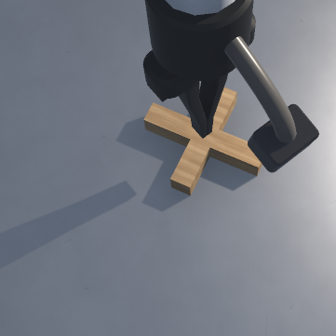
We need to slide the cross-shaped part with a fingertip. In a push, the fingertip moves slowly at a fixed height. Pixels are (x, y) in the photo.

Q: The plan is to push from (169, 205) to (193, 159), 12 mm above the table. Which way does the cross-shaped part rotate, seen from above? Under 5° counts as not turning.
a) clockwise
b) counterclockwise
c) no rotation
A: c
